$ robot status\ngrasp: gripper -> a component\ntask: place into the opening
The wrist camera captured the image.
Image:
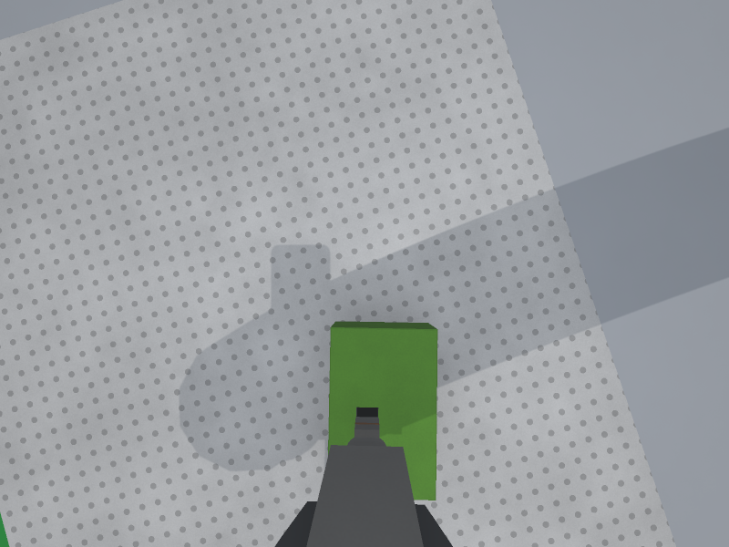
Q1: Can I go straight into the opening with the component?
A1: Yes. It's lined up and straight, so push it straight in.
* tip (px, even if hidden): (367,428)
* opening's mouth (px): (367,418)
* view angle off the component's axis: 25.3°
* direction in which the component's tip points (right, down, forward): [0.02, 0.03, 1.00]
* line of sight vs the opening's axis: 23.9°
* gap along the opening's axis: 10.2 mm
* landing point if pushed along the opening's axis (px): (367,418)
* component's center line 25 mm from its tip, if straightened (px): (366,458)
